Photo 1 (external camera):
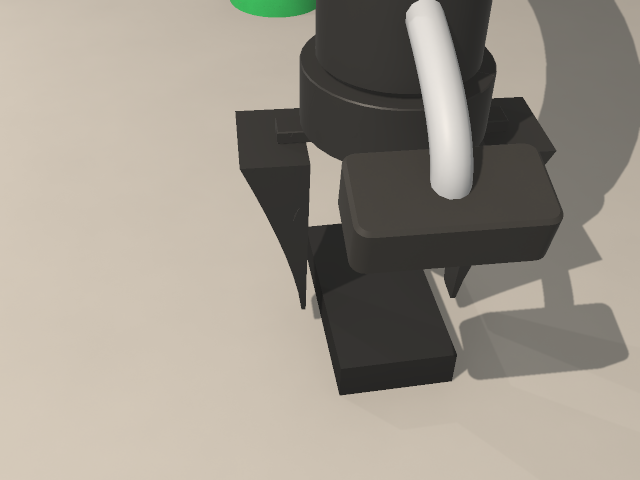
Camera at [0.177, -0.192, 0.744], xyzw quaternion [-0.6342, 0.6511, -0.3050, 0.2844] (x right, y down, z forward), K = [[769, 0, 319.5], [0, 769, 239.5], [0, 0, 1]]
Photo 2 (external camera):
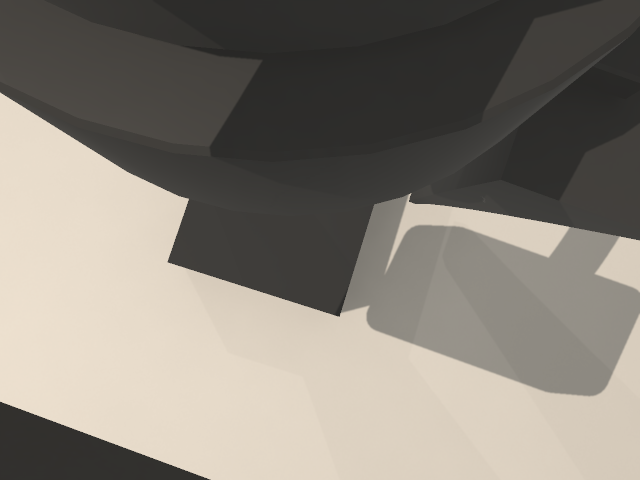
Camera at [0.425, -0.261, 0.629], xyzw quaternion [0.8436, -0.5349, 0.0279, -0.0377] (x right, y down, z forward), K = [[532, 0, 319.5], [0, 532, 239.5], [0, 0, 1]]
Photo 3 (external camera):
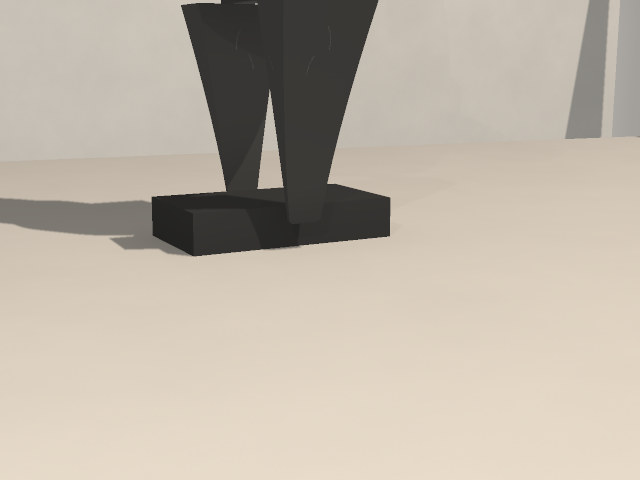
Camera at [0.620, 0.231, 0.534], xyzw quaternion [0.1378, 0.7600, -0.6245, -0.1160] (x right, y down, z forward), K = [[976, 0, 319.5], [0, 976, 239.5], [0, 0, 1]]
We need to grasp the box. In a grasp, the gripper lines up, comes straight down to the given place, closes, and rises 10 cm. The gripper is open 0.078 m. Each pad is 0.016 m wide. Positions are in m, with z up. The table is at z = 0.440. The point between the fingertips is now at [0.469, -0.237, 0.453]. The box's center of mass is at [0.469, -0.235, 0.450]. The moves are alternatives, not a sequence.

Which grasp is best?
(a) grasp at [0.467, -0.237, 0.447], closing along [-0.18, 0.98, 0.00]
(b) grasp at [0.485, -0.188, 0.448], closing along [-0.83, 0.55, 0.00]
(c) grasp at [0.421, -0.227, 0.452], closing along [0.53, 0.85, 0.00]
(a)

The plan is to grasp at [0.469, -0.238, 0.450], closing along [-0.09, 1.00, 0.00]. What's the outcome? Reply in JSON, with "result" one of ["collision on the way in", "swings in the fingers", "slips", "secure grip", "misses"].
{"result": "secure grip"}

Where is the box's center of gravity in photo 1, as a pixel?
[373, 298]

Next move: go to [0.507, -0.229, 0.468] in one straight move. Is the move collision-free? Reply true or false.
true

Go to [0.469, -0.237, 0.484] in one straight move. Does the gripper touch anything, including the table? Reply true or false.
false

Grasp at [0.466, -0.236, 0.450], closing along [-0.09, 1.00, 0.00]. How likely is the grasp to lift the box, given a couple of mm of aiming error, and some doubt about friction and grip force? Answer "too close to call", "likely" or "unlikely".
likely

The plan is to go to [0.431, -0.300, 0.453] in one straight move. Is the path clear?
No

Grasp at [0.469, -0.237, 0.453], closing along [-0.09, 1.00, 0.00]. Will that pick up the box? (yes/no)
yes

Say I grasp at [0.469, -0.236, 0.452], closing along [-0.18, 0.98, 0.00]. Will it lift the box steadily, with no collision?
Yes.

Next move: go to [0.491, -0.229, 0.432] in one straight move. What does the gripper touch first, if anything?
The table

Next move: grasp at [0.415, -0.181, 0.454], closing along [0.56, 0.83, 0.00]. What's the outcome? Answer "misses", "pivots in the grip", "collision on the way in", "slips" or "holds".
misses

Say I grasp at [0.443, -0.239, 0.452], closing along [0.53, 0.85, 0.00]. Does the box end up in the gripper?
No.

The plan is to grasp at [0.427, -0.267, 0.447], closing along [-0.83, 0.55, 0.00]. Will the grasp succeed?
No.

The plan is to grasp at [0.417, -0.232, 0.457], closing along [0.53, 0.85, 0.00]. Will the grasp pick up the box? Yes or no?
No
